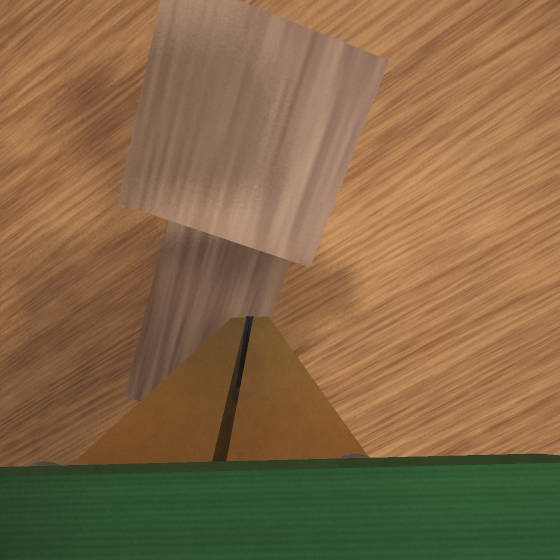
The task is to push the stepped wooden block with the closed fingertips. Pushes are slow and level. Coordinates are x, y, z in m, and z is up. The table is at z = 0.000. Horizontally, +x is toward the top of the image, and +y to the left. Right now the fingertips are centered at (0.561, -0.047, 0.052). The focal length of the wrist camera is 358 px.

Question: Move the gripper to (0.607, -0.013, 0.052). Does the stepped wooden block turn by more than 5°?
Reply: Yes.

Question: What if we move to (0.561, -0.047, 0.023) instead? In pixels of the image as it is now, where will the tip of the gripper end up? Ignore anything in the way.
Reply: (257, 292)

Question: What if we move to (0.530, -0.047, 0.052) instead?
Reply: (253, 414)
